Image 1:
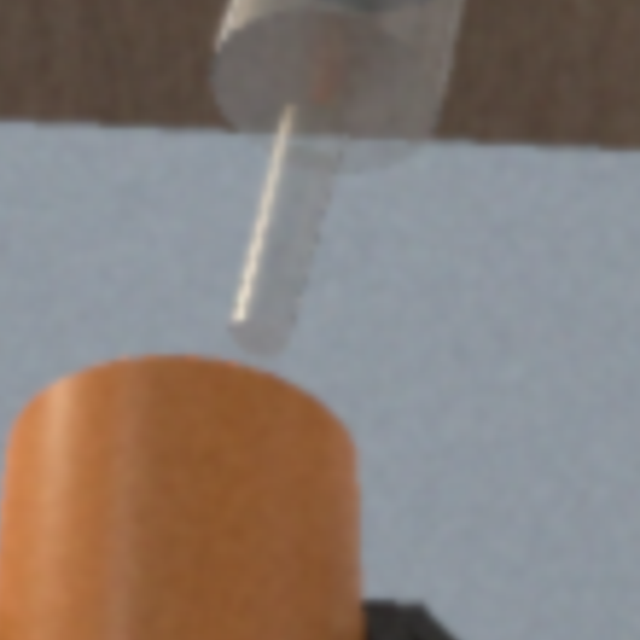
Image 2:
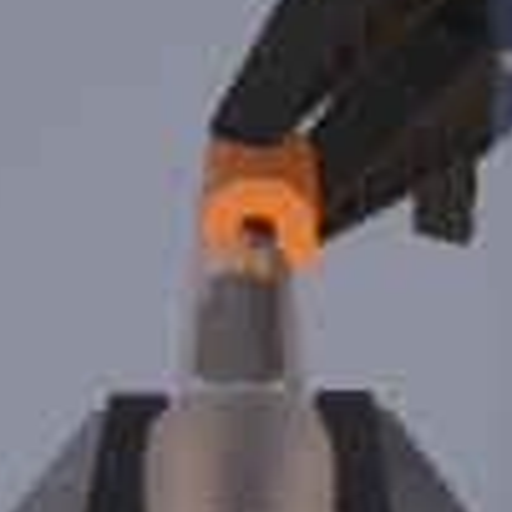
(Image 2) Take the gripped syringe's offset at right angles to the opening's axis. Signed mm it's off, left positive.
2.8 mm

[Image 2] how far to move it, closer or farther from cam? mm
farther, 4.1 mm

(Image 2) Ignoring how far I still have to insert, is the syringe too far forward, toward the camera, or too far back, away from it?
It's too far forward.

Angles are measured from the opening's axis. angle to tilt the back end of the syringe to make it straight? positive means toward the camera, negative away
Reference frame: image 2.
-12°
